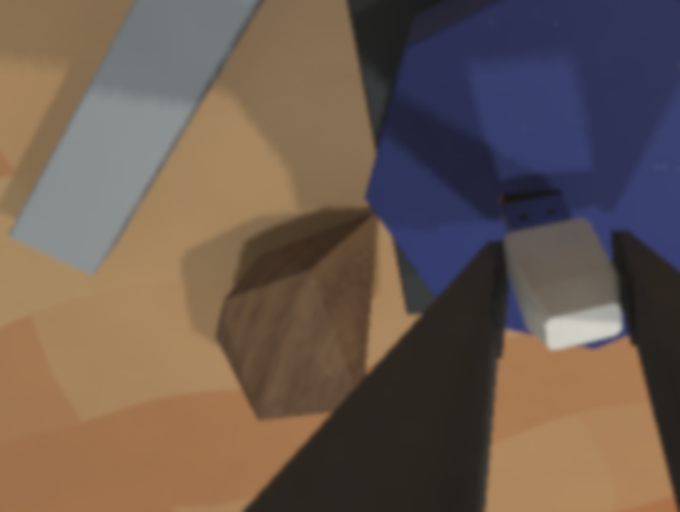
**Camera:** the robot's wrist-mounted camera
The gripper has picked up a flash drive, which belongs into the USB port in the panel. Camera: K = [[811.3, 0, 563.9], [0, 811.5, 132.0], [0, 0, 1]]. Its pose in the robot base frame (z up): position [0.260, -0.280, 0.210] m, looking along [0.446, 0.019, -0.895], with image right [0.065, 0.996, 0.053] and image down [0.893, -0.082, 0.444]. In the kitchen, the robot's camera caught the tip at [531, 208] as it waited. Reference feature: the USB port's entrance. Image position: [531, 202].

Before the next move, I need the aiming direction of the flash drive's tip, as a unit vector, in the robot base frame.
[-0.03, -0.22, -0.98]
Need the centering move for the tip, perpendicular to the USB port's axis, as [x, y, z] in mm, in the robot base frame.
[0.8, 0.0, 0.0]
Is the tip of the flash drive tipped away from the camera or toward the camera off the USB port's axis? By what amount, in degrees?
toward, 1°
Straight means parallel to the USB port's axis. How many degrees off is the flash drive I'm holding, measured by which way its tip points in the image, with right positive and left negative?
-13°
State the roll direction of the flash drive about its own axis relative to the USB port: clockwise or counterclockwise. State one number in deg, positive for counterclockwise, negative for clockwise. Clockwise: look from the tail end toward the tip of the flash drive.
0
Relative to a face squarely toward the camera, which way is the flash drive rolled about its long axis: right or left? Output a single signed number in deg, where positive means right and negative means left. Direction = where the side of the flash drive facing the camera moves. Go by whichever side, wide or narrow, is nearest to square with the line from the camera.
15
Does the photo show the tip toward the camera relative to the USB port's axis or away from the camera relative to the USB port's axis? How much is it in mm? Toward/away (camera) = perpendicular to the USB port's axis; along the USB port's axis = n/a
toward, 0.8 mm
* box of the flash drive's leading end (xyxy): [500, 193, 562, 224]
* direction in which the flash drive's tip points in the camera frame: [-0.27, -0.44, 0.86]
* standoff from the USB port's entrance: 3.8 mm
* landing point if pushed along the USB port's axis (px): [531, 198]
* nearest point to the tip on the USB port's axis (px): [531, 212]
